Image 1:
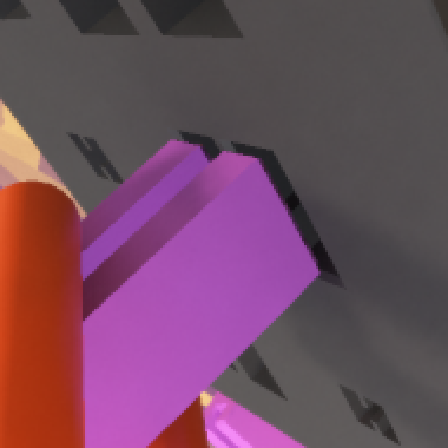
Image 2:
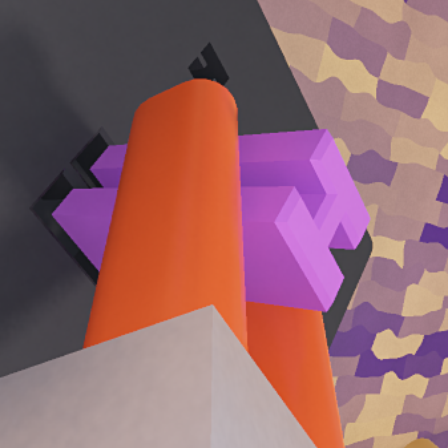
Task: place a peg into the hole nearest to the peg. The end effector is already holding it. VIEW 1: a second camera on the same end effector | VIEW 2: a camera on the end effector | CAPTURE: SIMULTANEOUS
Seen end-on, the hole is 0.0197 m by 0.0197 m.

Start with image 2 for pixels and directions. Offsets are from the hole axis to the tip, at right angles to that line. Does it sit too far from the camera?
Yes.
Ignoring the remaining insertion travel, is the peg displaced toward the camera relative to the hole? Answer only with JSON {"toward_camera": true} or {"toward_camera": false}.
{"toward_camera": false}
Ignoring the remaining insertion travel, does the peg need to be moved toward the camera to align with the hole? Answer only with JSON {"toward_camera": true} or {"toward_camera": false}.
{"toward_camera": true}
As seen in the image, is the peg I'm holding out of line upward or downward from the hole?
downward
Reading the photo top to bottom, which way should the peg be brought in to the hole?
Toward the top
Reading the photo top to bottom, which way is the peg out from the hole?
Toward the bottom
